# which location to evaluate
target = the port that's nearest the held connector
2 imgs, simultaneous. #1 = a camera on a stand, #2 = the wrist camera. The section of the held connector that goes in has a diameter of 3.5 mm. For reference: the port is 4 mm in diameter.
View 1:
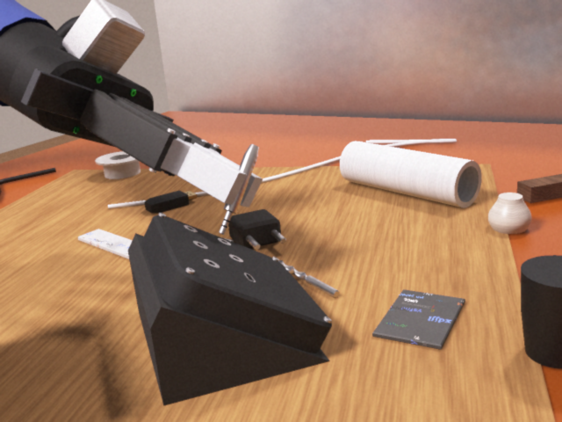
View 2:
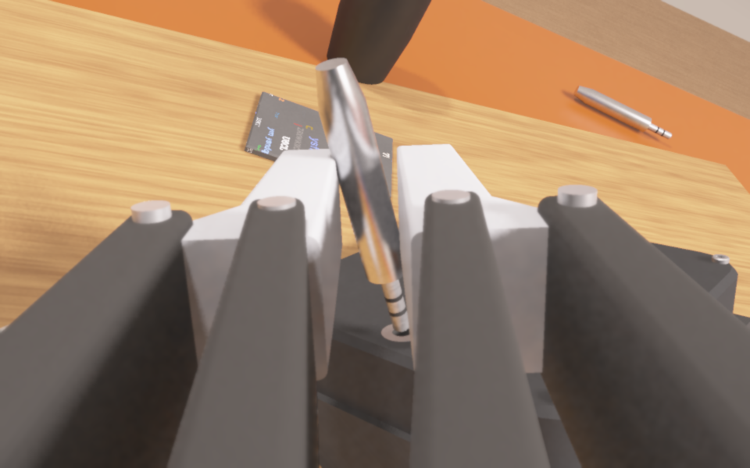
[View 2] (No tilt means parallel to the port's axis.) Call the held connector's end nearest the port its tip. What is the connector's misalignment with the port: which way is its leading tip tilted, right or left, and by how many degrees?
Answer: Right, 11 degrees
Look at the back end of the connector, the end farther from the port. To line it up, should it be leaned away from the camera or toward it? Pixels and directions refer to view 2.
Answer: Away
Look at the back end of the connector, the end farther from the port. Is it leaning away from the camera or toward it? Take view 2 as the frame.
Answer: Toward it
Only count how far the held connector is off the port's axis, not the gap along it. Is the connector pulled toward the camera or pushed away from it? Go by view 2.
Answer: pulled
